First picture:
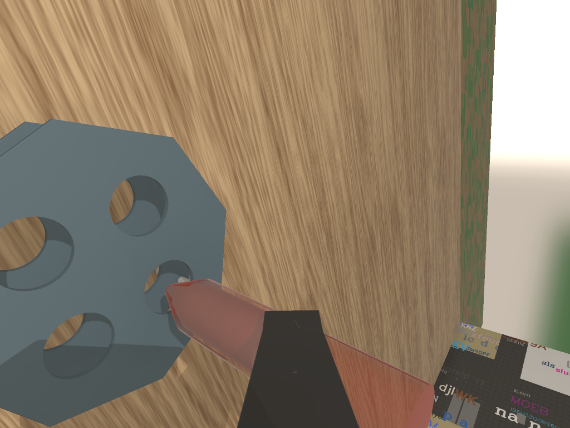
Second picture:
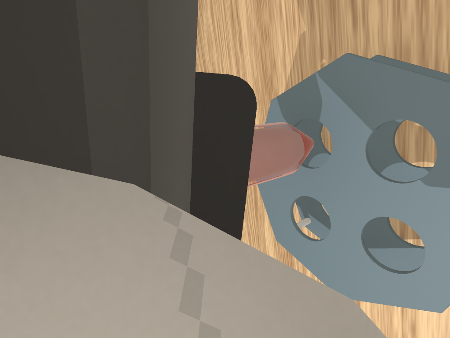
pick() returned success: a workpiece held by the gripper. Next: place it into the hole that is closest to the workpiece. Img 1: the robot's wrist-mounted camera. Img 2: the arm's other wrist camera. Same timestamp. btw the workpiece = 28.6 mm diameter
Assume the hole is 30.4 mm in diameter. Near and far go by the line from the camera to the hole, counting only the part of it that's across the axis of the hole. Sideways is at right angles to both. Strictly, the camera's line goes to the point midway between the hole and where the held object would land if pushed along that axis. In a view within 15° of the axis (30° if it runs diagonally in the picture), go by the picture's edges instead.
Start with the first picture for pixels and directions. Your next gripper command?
Swing the workpiece's back end 3 deg toward the top of the picture, pivoting on its tip. Move the workpiece 1 mm toward the top of the picture. Then push it straight in.

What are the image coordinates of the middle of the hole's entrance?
(170, 287)

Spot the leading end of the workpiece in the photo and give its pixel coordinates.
(171, 290)

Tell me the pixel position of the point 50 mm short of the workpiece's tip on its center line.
(232, 324)

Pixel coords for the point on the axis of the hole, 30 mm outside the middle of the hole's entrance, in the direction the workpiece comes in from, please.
(204, 302)

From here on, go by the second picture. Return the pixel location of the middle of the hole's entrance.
(309, 144)

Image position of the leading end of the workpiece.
(308, 143)

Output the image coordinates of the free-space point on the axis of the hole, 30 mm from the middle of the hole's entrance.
(276, 153)

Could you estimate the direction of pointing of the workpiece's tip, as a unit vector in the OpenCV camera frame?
[0.75, -0.17, 0.63]

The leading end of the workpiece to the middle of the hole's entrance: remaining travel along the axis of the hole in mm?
2 mm

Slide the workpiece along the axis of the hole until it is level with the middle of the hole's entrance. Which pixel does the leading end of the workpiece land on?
(310, 143)

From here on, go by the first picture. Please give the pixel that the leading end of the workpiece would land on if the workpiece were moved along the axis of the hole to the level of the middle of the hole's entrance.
(169, 289)
